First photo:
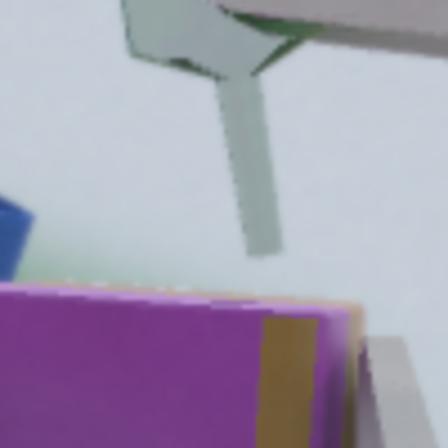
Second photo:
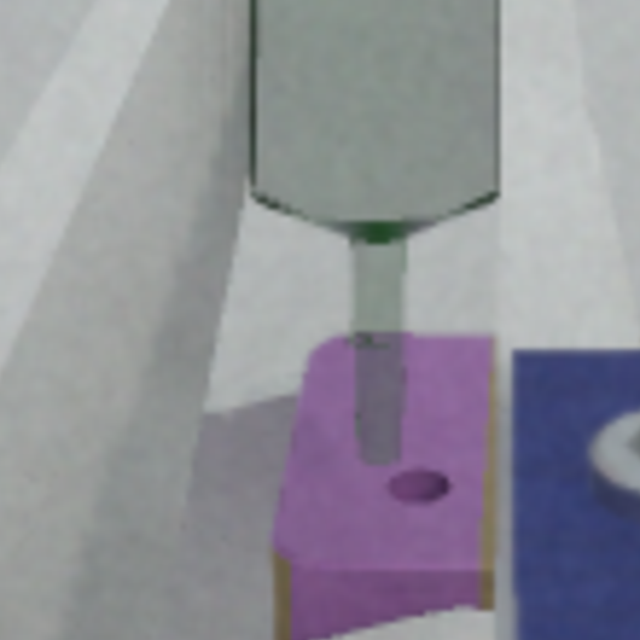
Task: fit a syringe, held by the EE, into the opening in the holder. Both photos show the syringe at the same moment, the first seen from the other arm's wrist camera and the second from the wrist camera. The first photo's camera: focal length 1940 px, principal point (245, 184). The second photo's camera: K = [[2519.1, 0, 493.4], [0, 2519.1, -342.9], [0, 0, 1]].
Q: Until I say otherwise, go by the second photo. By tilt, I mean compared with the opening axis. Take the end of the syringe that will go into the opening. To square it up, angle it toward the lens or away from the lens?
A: Away from the lens
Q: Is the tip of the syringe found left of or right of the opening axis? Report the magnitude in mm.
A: Left, 3 mm
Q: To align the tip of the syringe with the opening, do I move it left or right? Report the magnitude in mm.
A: Right, 3 mm
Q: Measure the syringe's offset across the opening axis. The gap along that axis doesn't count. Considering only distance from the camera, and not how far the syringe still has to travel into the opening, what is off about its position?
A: It is too close to the camera
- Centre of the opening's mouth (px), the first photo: (231, 301)
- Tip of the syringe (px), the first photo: (266, 256)
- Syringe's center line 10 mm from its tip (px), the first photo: (246, 133)
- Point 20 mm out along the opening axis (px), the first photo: (246, 57)
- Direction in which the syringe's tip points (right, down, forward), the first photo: [0.16, 0.99, -0.05]
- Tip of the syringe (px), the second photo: (379, 457)
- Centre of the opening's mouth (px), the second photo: (418, 486)
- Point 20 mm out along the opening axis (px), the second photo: (415, 213)
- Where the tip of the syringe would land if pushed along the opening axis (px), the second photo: (380, 511)
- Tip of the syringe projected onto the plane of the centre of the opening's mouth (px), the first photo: (263, 305)
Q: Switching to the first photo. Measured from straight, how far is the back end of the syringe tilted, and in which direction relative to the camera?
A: 2.0°, away from the camera
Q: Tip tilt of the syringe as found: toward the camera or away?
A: As found, the tip is tilted 2.0° toward the camera.
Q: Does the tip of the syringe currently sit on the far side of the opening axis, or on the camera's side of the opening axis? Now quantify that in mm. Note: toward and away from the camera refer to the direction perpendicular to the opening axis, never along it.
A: Camera's side, 3 mm
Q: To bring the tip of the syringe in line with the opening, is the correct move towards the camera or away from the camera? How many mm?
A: Away, 3 mm
